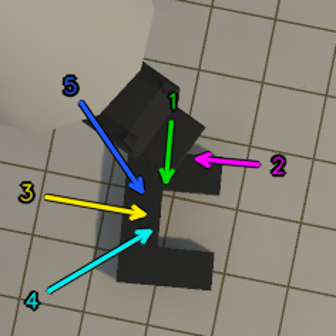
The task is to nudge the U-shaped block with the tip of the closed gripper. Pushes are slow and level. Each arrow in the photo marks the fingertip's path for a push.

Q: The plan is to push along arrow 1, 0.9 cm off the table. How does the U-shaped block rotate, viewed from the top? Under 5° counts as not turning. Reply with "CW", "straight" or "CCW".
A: straight
